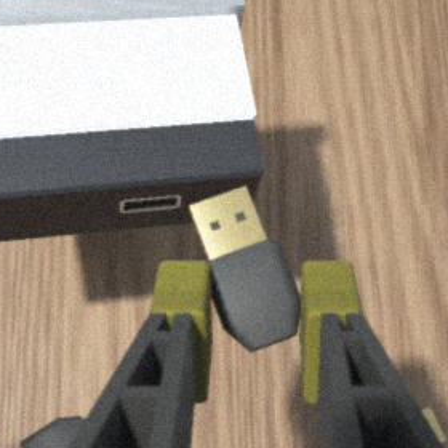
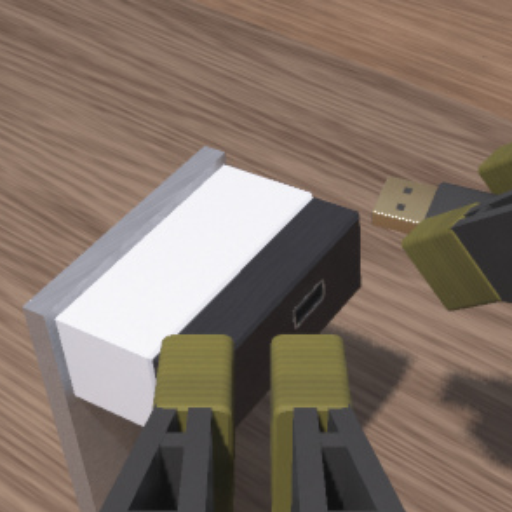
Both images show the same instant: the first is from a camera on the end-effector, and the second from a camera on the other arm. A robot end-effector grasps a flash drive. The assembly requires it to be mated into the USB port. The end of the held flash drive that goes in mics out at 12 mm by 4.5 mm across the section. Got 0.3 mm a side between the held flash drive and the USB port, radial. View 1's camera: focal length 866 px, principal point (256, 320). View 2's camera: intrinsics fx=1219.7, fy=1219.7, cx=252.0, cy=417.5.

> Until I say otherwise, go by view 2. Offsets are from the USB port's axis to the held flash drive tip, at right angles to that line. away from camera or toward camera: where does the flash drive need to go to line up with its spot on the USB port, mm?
away from camera, 12.7 mm
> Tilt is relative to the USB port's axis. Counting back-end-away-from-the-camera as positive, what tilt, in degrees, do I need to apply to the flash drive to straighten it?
-12 degrees
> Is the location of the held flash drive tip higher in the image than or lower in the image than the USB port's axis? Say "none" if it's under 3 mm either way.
higher
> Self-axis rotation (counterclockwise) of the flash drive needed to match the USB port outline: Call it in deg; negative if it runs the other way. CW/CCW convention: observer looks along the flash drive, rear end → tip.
-8
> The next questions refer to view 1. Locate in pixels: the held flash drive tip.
(217, 198)
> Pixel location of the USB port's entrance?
(150, 204)
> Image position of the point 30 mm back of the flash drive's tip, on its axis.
(271, 337)
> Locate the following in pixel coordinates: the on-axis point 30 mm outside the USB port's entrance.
(169, 325)
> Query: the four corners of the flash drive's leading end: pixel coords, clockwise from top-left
(188, 205), (246, 185), (245, 192), (189, 212)
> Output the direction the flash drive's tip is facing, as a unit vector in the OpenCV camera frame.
[-0.36, -0.92, 0.16]
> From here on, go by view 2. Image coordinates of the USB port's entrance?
(309, 303)
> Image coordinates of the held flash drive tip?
(379, 200)
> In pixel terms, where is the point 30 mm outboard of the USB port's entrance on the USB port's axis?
(417, 344)
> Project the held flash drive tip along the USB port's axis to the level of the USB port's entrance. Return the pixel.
(327, 183)
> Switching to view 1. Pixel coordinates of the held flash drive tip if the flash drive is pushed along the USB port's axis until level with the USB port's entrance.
(206, 136)
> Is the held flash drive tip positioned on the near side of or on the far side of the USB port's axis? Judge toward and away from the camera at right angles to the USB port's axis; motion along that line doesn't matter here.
near side
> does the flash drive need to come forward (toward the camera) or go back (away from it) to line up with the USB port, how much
back, 27.5 mm
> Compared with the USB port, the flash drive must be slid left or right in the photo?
Left
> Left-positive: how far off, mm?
-14.4 mm
